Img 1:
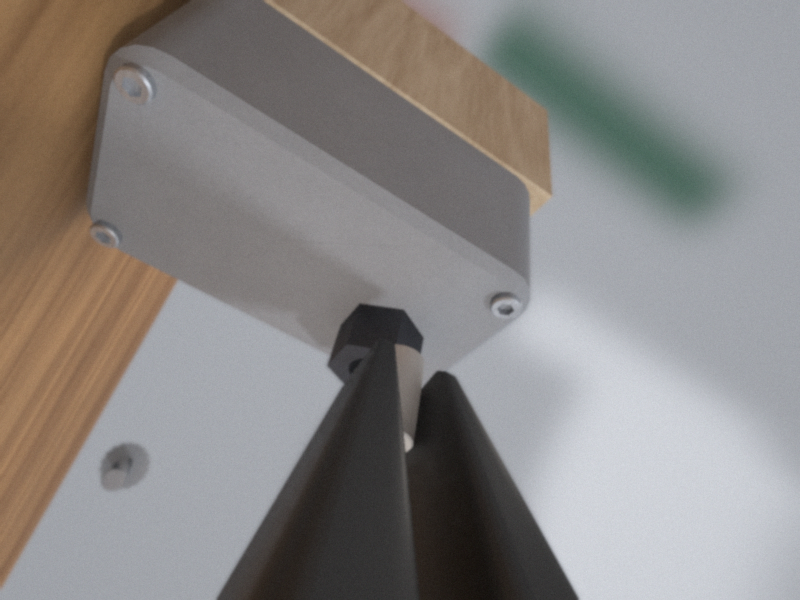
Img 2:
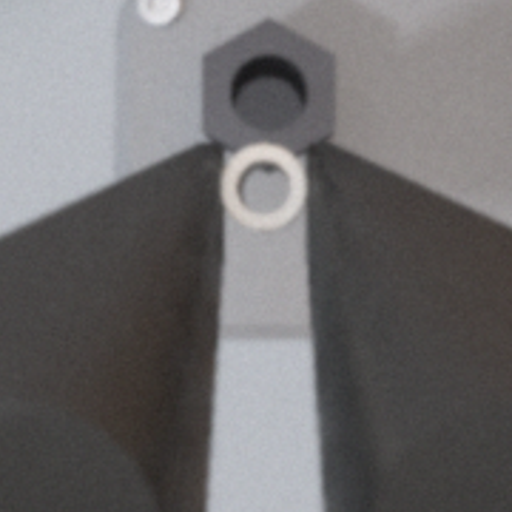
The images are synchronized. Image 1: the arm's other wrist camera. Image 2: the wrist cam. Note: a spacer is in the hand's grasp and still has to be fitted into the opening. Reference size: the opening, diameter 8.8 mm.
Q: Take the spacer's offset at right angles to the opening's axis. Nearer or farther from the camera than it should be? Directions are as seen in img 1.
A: nearer
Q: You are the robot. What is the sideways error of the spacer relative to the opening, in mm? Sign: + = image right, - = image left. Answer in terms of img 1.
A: +4 mm
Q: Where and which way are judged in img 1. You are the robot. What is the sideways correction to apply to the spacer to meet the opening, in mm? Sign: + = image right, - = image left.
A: -4 mm
